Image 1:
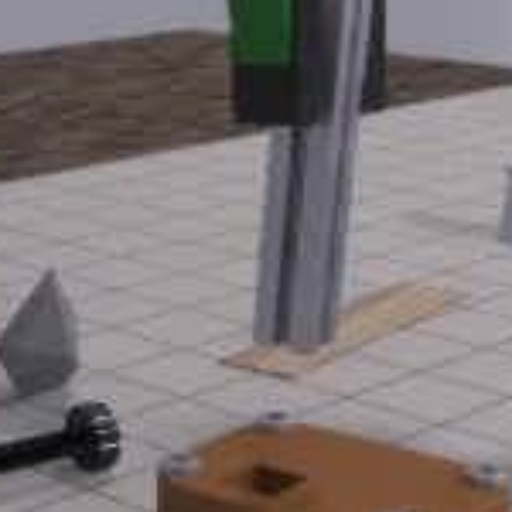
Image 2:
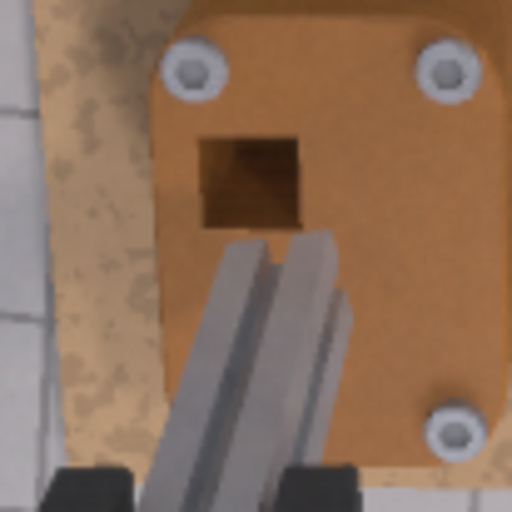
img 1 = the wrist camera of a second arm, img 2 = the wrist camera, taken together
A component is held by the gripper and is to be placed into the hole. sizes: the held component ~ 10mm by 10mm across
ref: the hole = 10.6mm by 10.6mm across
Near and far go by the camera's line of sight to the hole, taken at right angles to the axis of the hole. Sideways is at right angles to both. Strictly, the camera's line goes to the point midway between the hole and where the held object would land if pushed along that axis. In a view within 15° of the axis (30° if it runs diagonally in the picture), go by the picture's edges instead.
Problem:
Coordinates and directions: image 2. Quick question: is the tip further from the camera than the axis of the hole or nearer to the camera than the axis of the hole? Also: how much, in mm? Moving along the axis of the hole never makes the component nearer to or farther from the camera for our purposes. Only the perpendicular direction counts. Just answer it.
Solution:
Nearer, 2.9 mm
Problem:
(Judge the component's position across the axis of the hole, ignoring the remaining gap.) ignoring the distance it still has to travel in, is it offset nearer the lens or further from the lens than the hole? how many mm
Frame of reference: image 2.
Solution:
nearer the lens, 2.9 mm
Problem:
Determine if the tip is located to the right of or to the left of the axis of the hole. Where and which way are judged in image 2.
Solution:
Right
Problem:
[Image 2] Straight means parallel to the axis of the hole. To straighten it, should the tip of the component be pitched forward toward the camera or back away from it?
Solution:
The tip should be pitched back away from the camera.
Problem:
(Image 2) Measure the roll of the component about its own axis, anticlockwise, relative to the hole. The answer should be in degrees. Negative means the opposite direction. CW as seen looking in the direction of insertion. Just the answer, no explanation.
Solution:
9.2
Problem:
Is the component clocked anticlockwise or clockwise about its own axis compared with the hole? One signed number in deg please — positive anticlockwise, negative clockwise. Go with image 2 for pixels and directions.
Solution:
9.2
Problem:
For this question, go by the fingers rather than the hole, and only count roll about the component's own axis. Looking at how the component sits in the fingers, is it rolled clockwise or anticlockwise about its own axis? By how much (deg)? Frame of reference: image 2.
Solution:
Anticlockwise, 9.5 deg
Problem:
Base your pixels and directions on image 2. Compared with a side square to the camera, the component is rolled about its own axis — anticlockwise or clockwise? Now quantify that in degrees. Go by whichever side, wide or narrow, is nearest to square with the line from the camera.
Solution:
Anticlockwise, 25.8 deg
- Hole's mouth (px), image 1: (263, 479)
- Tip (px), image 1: (293, 341)
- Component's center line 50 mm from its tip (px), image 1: (324, 24)
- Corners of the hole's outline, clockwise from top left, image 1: (217, 481), (256, 463), (310, 477), (271, 497)
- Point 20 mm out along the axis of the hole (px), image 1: (265, 360)
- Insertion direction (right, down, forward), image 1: [0.01, 0.95, 0.33]
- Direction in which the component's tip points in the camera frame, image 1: [-0.07, 0.92, 0.38]
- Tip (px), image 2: (290, 281)
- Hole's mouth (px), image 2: (249, 183)
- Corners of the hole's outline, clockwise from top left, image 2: (197, 136), (298, 137), (302, 230), (202, 229)
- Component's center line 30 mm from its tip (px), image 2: (231, 490)
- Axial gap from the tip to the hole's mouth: 21.2 mm
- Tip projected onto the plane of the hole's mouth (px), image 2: (323, 183)
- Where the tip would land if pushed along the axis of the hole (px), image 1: (291, 466)
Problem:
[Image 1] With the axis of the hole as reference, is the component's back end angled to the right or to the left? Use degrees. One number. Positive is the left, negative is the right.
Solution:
-4.3
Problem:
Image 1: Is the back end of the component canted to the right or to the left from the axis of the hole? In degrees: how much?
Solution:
Right, 4.3 deg
